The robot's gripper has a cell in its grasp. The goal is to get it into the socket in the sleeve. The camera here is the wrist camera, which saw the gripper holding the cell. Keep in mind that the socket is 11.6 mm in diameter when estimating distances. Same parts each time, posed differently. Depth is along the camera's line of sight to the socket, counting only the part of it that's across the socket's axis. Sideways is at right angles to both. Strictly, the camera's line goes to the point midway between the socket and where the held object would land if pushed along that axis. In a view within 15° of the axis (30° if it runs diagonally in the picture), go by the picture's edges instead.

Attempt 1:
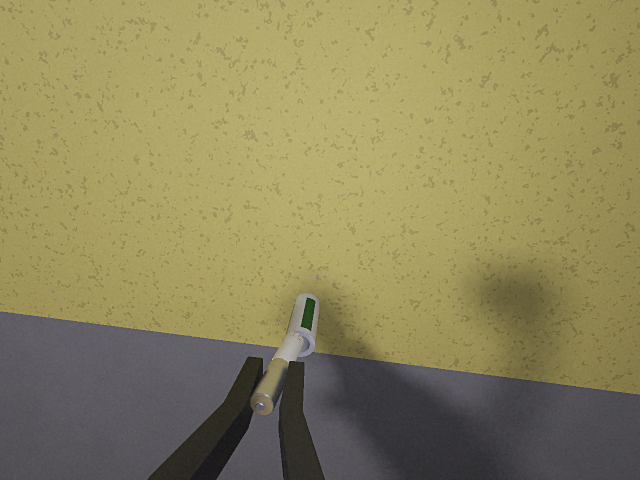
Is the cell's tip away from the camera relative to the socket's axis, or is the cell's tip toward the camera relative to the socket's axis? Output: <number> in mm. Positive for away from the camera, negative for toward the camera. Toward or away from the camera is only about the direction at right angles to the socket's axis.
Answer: -5.0

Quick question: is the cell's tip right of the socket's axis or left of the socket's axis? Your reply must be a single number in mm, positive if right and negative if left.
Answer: -3.0

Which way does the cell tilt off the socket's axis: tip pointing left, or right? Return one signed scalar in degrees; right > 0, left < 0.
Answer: +9
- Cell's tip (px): (294, 340)
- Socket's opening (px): (299, 344)
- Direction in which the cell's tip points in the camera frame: [0.21, -0.23, 0.95]

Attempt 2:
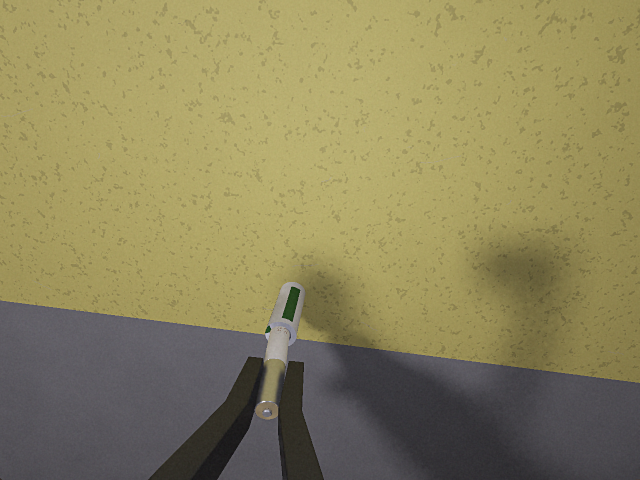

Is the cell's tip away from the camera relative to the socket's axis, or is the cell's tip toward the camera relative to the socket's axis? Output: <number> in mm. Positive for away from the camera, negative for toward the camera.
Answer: -3.8

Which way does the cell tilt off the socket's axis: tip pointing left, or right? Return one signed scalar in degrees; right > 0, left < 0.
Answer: -5
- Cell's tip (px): (279, 333)
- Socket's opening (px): (280, 334)
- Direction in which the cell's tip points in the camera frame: [-0.02, -0.38, 0.92]

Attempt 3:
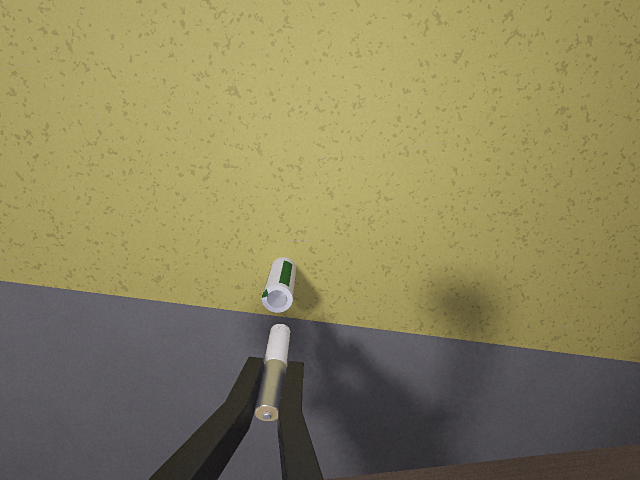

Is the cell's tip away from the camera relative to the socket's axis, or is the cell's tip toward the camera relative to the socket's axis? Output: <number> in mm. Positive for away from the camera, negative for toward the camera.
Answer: +9.8

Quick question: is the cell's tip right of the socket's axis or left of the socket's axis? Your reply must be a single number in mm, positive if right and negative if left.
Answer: +5.0
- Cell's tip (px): (280, 330)
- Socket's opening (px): (277, 299)
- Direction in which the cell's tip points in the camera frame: [-0.01, -0.46, 0.89]

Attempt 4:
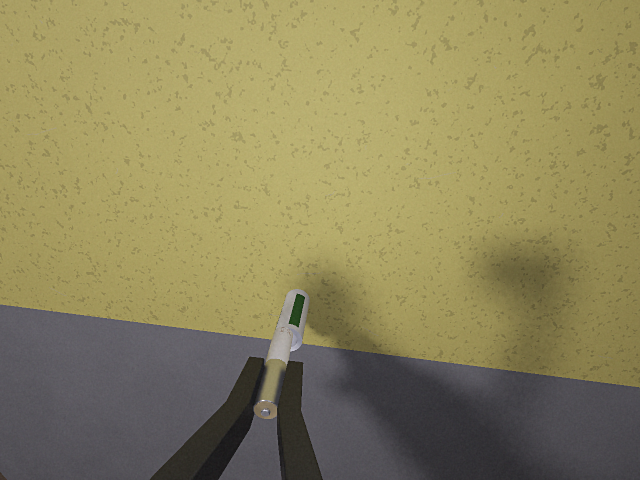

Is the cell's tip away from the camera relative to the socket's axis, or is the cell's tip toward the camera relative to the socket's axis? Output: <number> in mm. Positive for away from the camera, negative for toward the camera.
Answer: -12.2

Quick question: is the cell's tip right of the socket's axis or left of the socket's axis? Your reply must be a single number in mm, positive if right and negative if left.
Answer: -3.0

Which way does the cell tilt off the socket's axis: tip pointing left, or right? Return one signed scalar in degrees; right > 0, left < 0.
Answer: -2
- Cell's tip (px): (283, 334)
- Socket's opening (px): (287, 339)
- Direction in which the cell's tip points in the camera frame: [0.03, -0.37, 0.93]

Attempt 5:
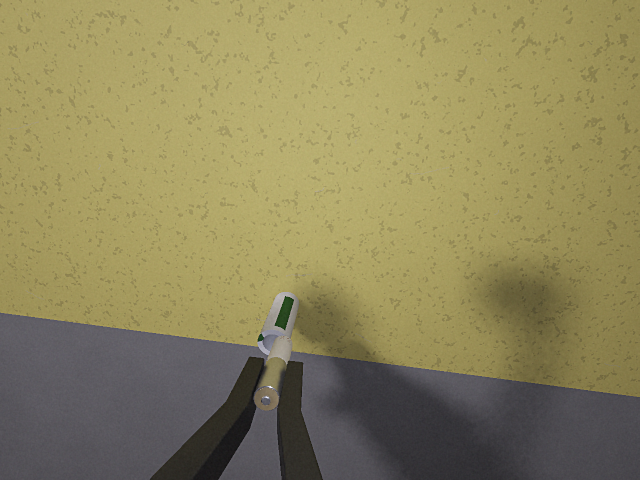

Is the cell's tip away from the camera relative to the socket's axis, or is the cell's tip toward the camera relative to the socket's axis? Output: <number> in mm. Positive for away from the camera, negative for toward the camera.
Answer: -2.1

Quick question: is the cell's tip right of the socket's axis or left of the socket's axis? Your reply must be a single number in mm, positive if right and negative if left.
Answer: +5.4
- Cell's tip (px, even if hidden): (283, 344)
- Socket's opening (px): (273, 343)
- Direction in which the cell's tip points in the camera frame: [0.02, -0.11, 0.99]

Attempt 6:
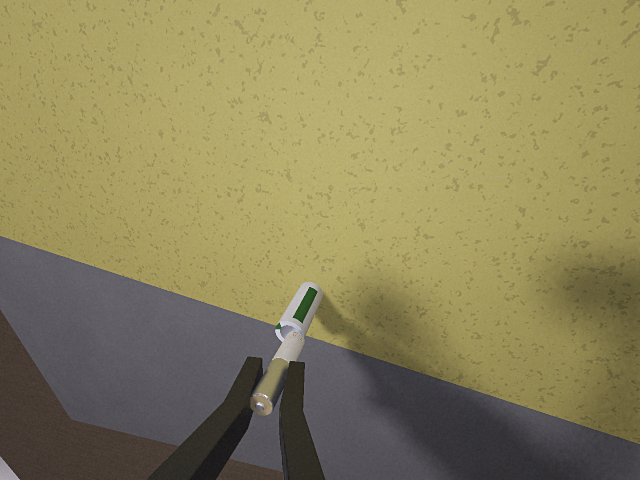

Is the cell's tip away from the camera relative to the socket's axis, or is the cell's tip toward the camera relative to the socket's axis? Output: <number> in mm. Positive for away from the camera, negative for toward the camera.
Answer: -5.0

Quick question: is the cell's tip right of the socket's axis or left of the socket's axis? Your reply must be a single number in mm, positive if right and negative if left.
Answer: +4.5
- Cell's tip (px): (295, 339)
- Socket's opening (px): (289, 333)
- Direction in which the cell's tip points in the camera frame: [0.23, -0.25, 0.94]
